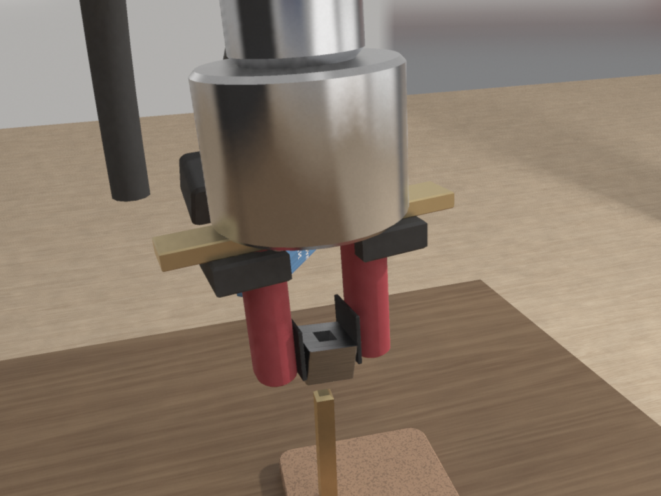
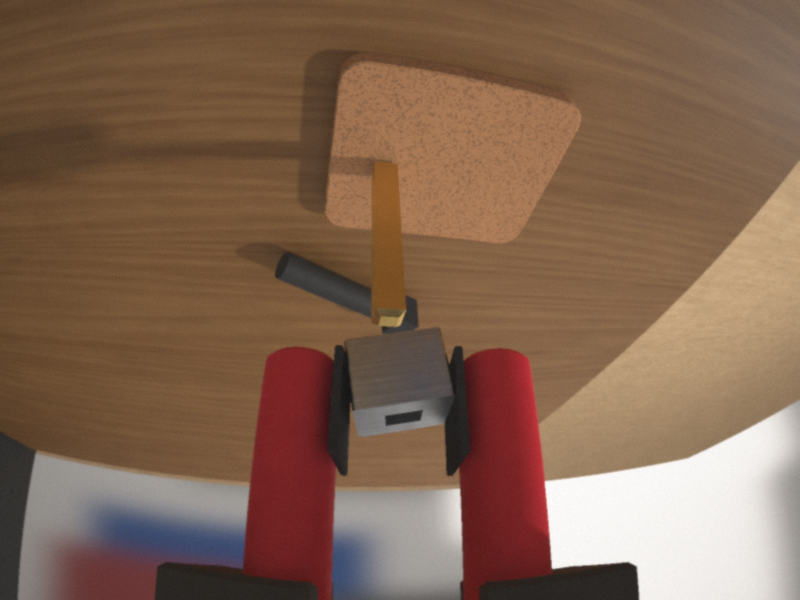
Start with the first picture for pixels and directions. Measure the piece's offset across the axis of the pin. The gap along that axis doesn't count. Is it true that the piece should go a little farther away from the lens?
No
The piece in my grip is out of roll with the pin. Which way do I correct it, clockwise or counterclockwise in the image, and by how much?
Clockwise, by 10°.
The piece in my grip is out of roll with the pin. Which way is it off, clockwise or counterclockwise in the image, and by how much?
Counterclockwise, by 10°.
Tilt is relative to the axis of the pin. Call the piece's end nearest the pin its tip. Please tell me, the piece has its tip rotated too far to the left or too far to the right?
Too far to the left.
